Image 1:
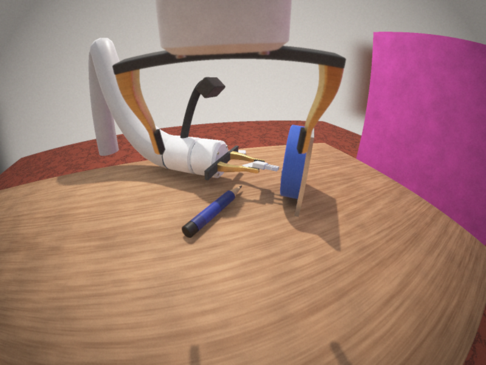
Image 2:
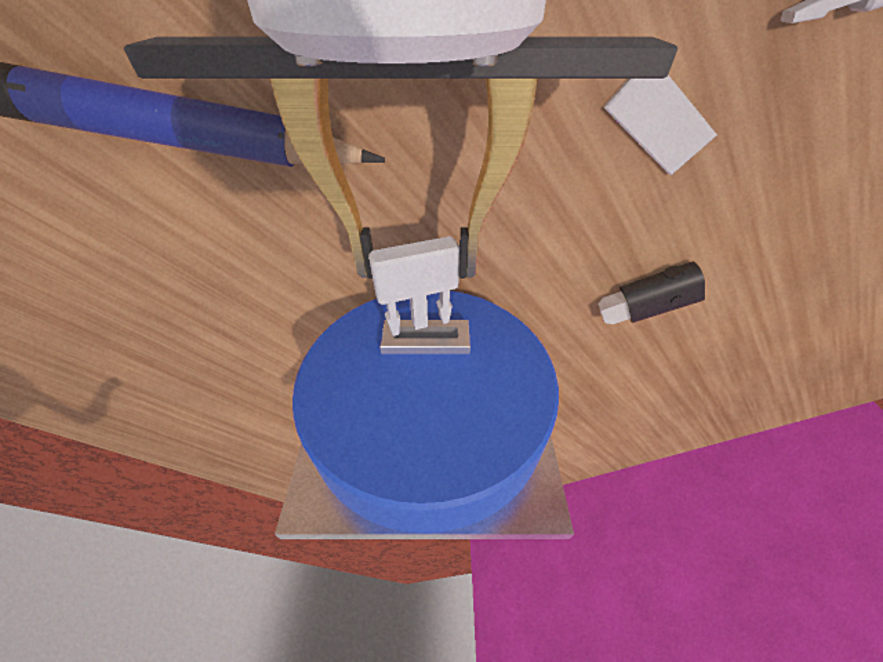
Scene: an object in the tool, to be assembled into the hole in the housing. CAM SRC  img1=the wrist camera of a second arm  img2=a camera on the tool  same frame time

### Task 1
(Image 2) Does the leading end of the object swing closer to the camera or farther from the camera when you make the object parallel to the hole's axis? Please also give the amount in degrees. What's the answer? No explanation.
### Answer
Closer, 2°
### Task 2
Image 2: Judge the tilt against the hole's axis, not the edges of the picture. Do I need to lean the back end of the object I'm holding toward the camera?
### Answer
No.
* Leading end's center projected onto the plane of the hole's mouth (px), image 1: [282, 169]
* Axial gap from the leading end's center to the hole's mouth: 7 mm
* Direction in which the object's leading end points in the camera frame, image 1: [0.94, 0.22, -0.25]
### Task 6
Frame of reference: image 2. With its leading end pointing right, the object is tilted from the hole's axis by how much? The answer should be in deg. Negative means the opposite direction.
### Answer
0
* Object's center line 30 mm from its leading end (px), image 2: [415, 264]
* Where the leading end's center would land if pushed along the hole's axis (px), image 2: [420, 336]
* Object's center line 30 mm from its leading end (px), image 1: [258, 164]
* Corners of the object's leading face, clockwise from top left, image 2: [389, 326], [444, 313], [449, 322], [393, 335]
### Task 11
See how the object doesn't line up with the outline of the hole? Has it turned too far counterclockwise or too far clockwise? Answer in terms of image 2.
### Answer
counterclockwise
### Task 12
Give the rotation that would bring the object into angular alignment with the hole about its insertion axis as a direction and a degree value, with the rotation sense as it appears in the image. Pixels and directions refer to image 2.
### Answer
clockwise 18 deg
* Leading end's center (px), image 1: [278, 168]
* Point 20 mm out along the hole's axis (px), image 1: [269, 168]
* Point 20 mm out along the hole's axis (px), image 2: [424, 296]
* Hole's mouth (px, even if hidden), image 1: [282, 170]
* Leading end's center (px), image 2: [419, 324]
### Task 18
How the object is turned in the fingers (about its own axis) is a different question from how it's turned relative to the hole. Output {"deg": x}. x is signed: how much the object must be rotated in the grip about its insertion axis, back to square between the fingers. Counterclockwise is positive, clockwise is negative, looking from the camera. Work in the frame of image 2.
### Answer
{"deg": -18}
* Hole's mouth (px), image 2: [425, 332]
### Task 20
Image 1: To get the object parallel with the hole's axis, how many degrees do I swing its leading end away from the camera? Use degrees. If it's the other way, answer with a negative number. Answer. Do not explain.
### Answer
-1
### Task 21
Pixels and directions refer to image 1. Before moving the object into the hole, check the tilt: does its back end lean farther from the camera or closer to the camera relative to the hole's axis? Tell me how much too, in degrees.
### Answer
Closer, 1°
